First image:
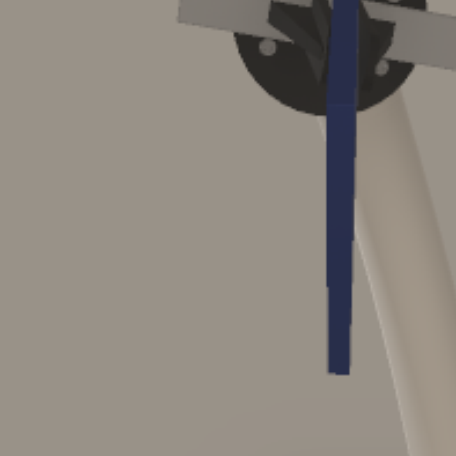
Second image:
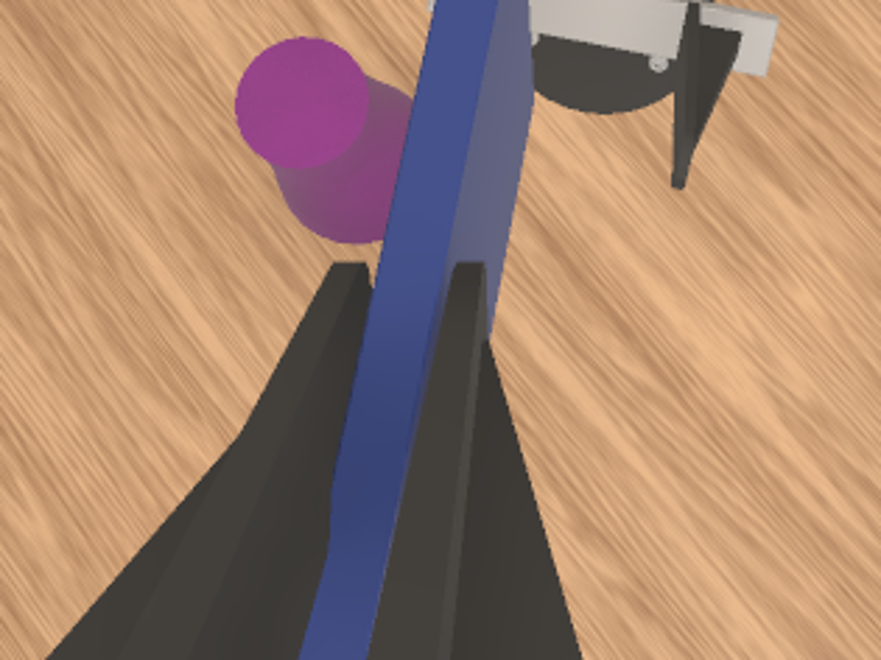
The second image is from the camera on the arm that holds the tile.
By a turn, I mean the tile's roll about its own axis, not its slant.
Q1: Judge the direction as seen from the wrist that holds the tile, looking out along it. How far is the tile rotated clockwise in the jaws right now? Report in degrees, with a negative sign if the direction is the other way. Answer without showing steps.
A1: 10

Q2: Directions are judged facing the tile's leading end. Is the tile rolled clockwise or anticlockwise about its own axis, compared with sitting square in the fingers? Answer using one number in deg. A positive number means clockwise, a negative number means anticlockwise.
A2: -10

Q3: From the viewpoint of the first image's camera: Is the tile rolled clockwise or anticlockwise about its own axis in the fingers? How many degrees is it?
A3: 10° anticlockwise
